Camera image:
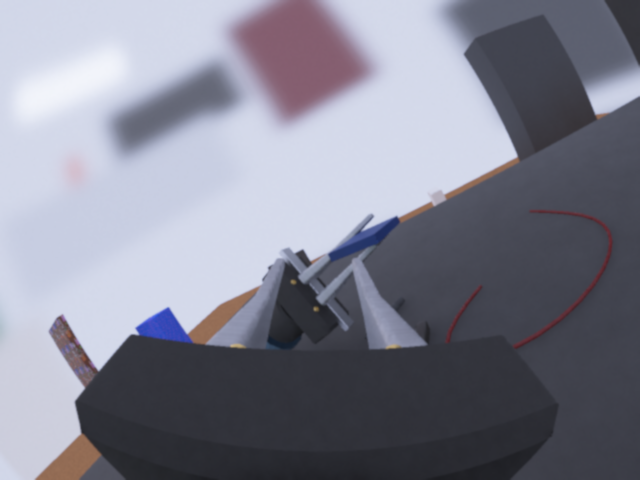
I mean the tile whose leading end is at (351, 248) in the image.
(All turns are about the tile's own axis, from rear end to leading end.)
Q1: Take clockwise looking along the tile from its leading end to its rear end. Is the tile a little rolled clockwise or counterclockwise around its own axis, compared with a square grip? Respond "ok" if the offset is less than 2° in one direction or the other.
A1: Clockwise
